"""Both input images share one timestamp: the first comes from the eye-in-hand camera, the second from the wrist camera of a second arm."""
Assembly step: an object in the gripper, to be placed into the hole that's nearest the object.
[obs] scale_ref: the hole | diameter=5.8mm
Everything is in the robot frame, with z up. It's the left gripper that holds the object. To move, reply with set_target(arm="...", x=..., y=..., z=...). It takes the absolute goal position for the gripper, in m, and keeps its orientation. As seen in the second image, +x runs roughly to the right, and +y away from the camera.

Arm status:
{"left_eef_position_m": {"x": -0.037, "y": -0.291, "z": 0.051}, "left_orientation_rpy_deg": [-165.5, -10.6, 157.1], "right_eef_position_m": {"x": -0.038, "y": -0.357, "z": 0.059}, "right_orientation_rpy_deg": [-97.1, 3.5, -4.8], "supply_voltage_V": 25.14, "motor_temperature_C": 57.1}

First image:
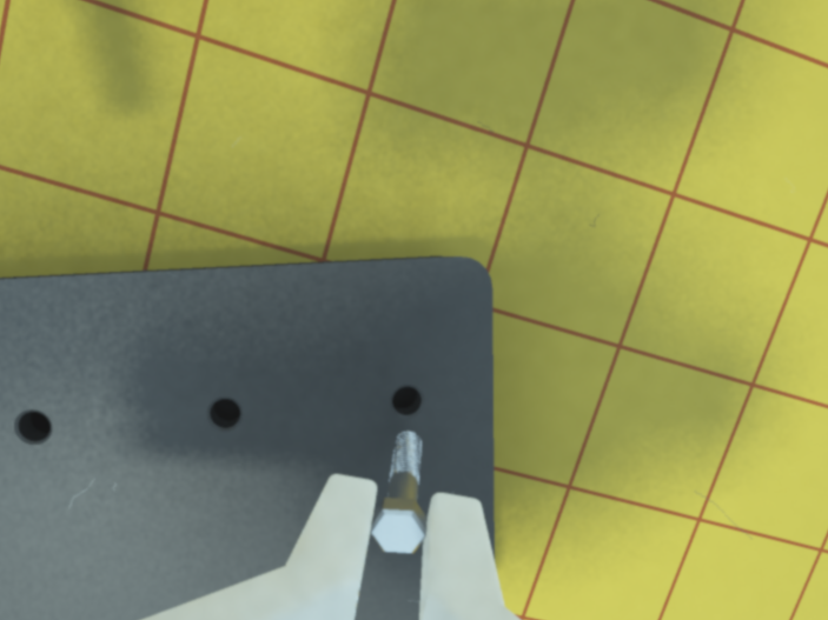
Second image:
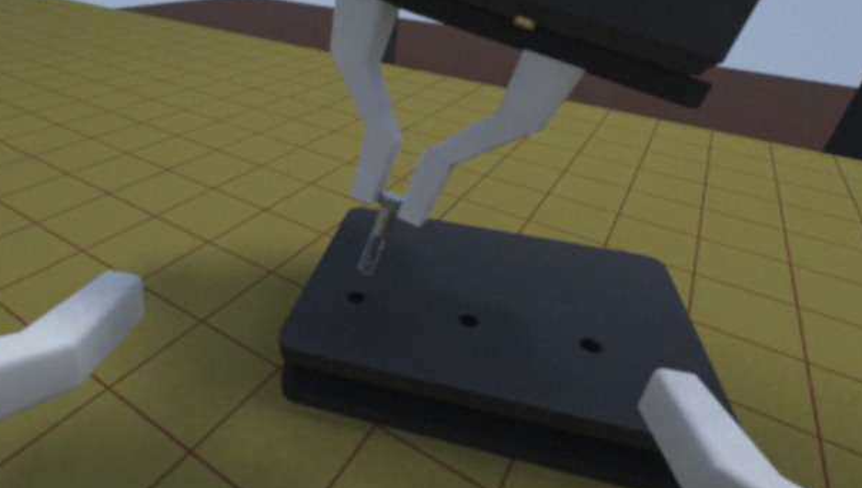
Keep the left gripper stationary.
set_target(arm="left", x=-0.037, y=-0.291, z=0.051)
